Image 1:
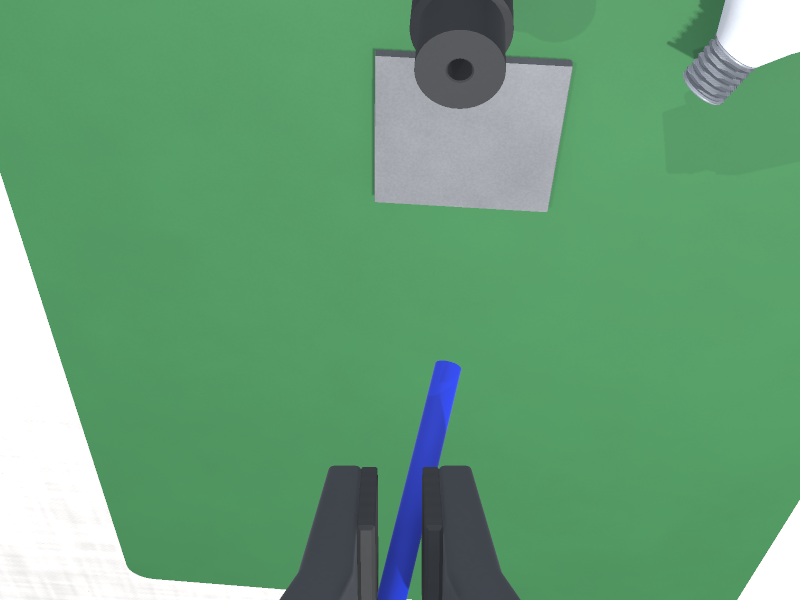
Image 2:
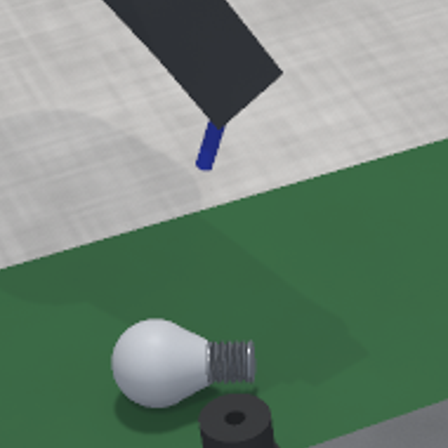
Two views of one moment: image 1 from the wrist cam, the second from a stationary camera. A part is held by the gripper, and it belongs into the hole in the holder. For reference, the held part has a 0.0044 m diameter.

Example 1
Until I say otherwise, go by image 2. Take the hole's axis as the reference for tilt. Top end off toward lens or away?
toward
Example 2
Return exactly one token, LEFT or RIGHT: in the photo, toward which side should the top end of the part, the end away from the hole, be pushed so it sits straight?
LEFT
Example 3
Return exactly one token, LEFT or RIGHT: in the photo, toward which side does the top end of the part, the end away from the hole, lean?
RIGHT
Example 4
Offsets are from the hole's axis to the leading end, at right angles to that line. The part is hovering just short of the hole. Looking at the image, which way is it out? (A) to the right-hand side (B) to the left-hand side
A
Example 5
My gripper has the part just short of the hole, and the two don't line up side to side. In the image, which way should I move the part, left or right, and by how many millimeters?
Left, 1 mm
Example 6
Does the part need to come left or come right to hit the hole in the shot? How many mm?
Left, 1 mm
